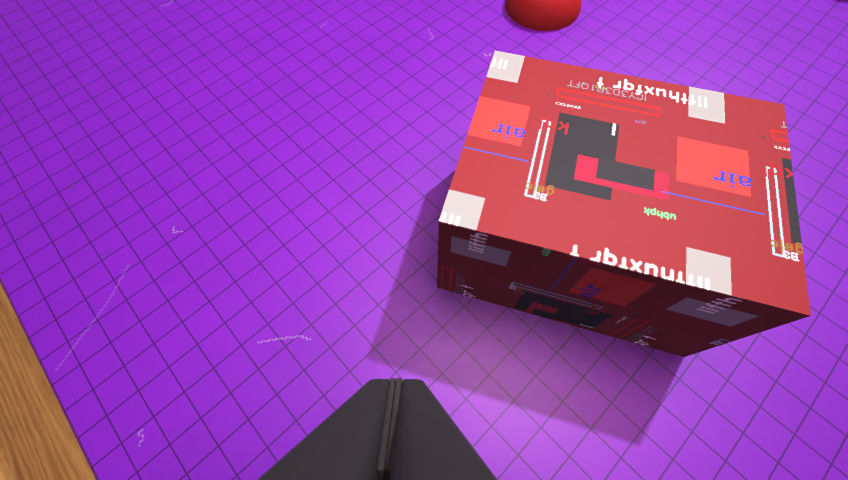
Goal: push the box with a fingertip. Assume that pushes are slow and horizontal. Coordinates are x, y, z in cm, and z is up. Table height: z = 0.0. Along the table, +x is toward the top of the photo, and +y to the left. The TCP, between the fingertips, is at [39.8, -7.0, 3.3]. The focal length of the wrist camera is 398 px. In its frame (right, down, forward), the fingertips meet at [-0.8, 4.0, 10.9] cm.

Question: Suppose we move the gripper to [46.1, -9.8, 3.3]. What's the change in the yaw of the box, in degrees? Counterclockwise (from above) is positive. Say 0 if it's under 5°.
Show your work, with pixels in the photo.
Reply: The push goes from [396, 384] to [483, 191].
In the photo, it goes mostly up.
The center of mass is at [591, 206]. Projected to the push's height, it's at [597, 196].
The push's line passes left of the center of mass.
Pushing up, left of the center of mass, turns it clockwise.
Answer: -21

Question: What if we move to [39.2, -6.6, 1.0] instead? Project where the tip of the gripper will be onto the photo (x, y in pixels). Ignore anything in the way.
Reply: [388, 412]

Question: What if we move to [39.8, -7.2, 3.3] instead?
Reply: [402, 384]

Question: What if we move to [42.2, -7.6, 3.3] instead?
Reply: [419, 301]
